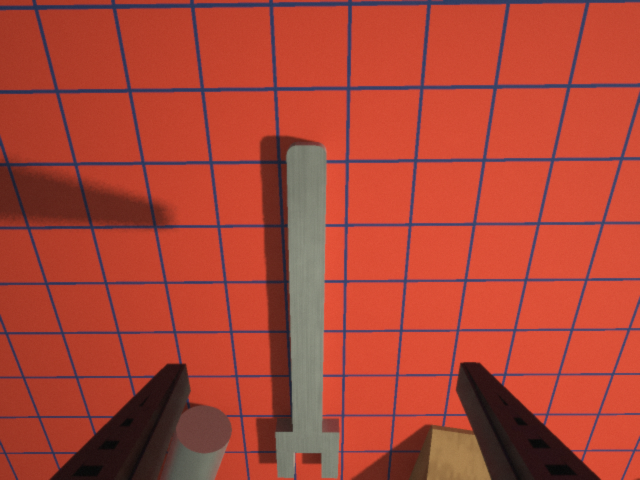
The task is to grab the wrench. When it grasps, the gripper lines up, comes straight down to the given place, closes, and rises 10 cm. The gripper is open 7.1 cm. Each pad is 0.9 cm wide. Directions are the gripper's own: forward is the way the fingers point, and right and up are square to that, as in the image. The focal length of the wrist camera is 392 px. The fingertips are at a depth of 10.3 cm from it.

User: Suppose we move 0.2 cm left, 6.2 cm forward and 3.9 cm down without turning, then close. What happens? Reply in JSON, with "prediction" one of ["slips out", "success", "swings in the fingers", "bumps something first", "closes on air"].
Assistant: {"prediction": "closes on air"}
